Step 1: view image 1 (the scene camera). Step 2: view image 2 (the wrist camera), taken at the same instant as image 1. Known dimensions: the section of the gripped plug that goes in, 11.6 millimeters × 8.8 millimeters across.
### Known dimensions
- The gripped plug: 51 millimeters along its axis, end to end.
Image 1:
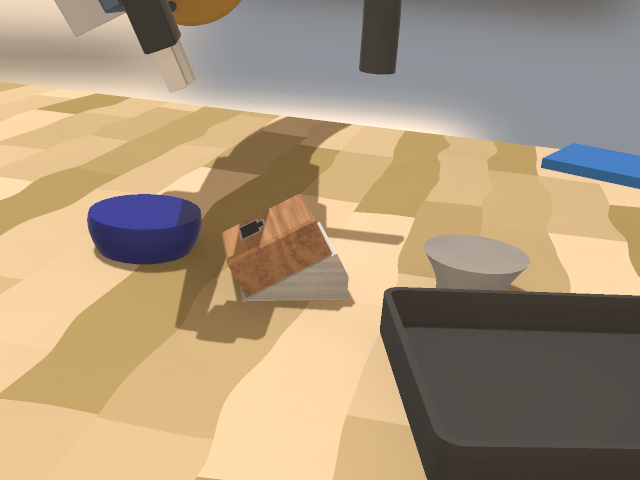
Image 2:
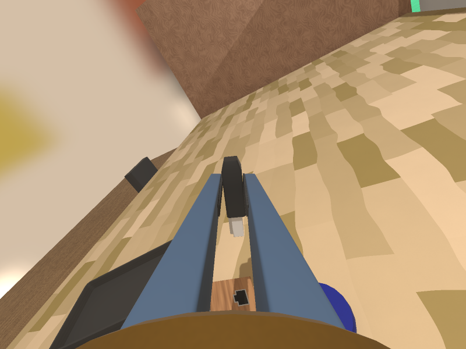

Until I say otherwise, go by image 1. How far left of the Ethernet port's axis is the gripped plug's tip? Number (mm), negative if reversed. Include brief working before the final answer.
Tip at x=180, y=85, Ethernet port at x=249, y=229
Gap along the axis ≈ 60.8 mm
Pushed straight in, it lands at x=256, y=226
Its miss has a component of 7.9 px right
Scale that way ≈ 2.57 px/mm
Offset = 7.9 / 2.57 = 3.1 mm
Final answer: -3.1
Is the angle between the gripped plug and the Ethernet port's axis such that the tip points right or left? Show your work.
Tip at x=180, y=85
20 mm back along its center line: x=157, y=31
If it were straight, that would be at x=152, y=33
The difference has a component of 5.3 px right
At about 2.91 px/mm, that's 5.3 / 2.91 = 1.8 mm
Its rear end leans asin(1.8 / 20) = 5° that way, so its tip points left
Final answer: Left
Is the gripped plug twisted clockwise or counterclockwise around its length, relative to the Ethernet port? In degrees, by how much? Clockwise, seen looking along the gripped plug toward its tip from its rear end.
Clockwise, 11°
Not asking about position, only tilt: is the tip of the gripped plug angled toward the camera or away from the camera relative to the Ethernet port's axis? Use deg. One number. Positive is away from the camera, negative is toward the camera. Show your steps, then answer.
If it were straight, the gripped plug would be seen about 81° from end-on
It's seen about 78° from end-on
Its rear end leans 81 - 78 = 3° toward the camera, so its tip points away from the camera
Final answer: 3
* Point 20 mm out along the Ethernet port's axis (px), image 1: x=225, y=186
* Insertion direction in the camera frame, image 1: [0.41, 0.82, 0.41]
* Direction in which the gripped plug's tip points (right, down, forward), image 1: [0.31, 0.84, 0.45]
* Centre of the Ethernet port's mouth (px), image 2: x=241, y=297
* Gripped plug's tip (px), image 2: x=238, y=231
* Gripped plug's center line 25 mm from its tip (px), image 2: x=234, y=197
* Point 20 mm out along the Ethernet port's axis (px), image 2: x=242, y=277
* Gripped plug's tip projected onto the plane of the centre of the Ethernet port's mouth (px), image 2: x=237, y=297
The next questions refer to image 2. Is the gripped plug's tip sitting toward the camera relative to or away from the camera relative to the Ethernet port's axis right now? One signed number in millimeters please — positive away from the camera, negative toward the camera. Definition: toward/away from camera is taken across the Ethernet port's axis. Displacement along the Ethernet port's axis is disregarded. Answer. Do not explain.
-0.3
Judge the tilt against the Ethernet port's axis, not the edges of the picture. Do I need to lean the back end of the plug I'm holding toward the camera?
Yes.
